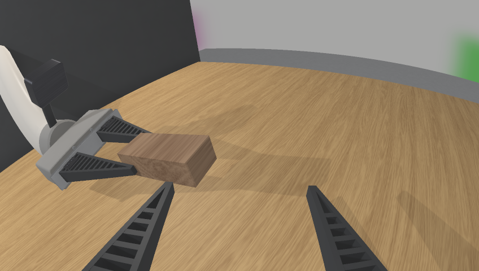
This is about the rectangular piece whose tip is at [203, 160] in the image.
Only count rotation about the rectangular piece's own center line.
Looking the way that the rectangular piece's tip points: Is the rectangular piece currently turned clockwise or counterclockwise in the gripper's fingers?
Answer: Counterclockwise

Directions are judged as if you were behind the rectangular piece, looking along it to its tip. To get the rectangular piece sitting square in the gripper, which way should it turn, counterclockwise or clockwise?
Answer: Clockwise

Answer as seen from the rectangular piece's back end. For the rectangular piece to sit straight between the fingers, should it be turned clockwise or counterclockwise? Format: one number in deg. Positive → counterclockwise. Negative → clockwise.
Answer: -6.8

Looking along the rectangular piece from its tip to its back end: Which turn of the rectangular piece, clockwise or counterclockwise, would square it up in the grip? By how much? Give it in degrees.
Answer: 6.8 deg counterclockwise
